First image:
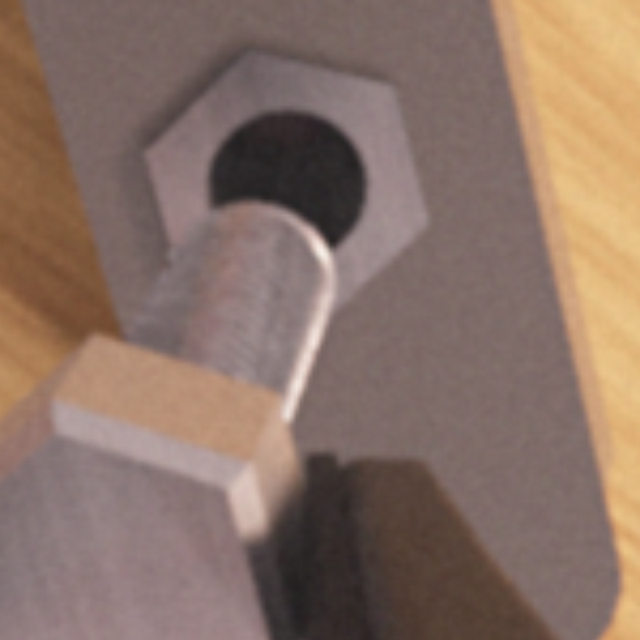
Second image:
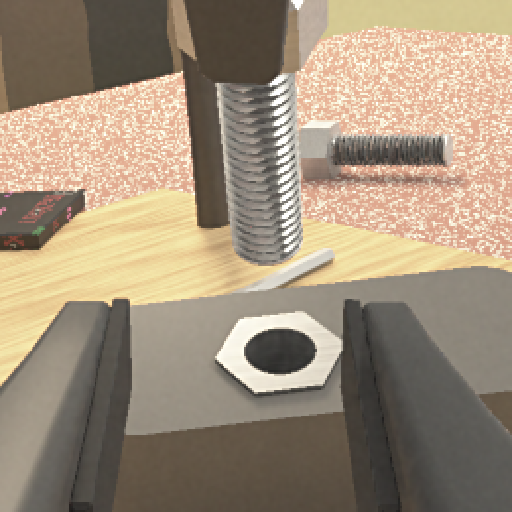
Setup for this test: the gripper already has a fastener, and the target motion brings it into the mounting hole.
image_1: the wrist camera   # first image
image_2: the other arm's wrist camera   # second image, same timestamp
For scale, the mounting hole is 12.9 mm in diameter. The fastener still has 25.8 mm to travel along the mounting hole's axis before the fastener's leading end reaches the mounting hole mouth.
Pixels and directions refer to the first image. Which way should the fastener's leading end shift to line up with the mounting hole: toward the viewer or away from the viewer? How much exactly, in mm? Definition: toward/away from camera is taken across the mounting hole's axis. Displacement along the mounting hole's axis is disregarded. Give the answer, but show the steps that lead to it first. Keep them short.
The first image: tip at [253, 280], mounting hole at [286, 188]
The second image: tip at [267, 242], mounting hole at [280, 350]
Let g be the gap along the axis, d the offset away from the first image's camera, and s the offset to the right in the first image
s ≈ -2.8 mm
In the first image it looks 6.3 mm out along the axis: 0.29 g + 0.96 d + 0.02 s = 6.3
In the second image it looks 17.9 mm out along the axis: 0.76 g - 0.05 d + 0.65 s = 17.9
Solving: g = 25.9 mm, d = -1.2 mm
So: away, 1.2 mm
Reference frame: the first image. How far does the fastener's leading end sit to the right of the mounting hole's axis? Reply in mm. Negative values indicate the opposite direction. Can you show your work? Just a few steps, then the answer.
Tip at [253, 280], mounting hole at [286, 188]
Gap along the axis ≈ 25.8 mm
Pushed straight in, it lands at [251, 174]
Its miss has a component of 35.2 px to the left
Scale that way ≈ 12.59 px/mm
Offset = 35.2 / 12.59 = 2.8 mm
So: -2.8
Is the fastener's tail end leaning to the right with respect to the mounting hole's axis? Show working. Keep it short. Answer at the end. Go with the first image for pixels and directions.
Tip at [253, 280]
50 mm back along its center line: [112, 572]
If it were straight, that would be at [258, 582]
The difference has a component of 145.3 px to the left
At about 18.57 px/mm, that's 145.3 / 18.57 = 7.8 mm
Its tail end leans asin(7.8 / 50) = 9° that way, so its tip points to the right
So: no
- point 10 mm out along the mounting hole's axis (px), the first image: [289, 226]
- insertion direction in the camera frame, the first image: [0.05, -0.42, 0.91]
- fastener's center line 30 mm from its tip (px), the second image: [257, 98]
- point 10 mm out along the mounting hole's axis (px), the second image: [279, 306]
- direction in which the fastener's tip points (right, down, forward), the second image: [0.08, 0.65, 0.76]
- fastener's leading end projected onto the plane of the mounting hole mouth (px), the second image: [272, 360]
